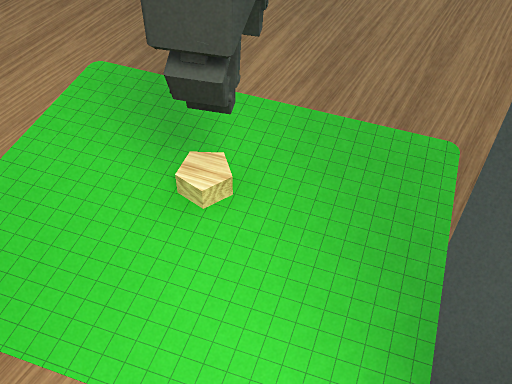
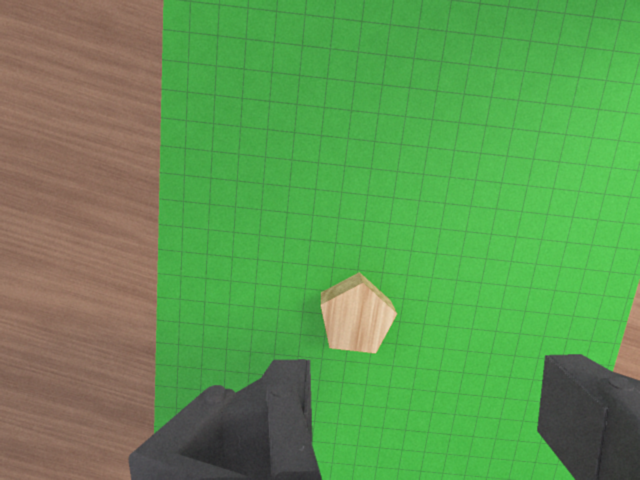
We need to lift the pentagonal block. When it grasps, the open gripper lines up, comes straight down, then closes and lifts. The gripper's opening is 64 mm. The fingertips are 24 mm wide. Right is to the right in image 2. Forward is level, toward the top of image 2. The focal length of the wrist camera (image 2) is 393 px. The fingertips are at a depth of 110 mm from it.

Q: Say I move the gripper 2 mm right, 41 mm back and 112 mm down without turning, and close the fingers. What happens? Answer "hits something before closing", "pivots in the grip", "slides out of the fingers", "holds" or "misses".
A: holds

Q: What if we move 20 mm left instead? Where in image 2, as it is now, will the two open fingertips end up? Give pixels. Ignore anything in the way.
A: [240, 397] and [469, 393]

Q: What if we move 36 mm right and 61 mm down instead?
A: [396, 312] and [545, 309]

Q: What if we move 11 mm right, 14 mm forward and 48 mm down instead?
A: [342, 291] and [505, 288]

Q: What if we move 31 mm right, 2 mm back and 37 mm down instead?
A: [397, 343] and [570, 340]
